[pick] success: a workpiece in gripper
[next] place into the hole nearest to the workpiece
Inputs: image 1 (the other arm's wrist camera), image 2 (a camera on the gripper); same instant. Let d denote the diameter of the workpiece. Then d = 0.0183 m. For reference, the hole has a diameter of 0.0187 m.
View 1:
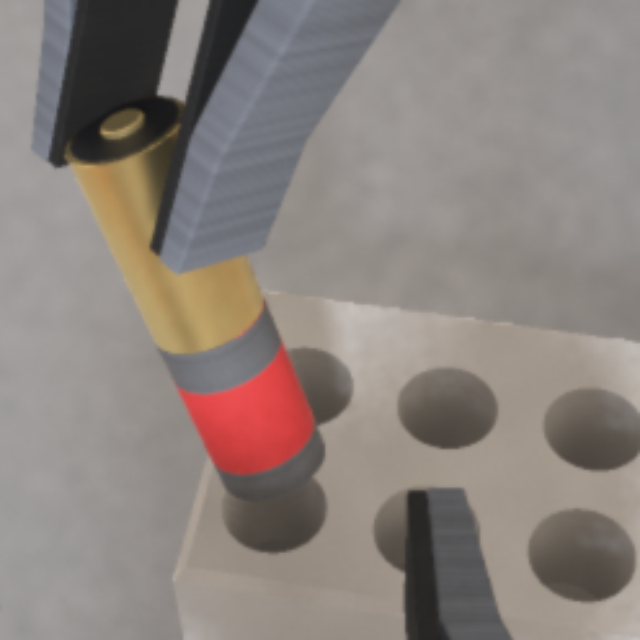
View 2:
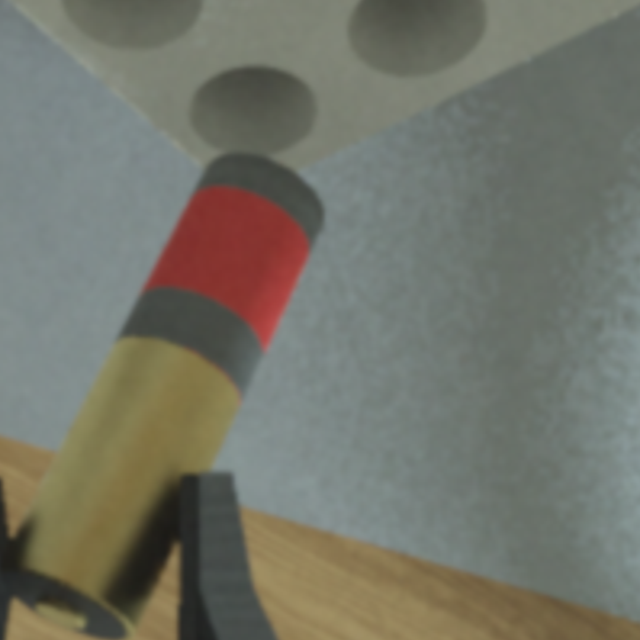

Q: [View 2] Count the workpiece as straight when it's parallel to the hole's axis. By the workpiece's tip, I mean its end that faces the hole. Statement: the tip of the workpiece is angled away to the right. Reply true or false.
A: true
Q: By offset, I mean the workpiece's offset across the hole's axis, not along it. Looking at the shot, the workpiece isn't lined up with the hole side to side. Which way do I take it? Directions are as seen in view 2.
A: Left
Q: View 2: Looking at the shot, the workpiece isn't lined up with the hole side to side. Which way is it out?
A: Right
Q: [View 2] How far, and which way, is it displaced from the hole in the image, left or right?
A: 1.2 mm right
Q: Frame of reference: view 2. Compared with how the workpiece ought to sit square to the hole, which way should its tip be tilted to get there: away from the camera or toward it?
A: Away from the camera
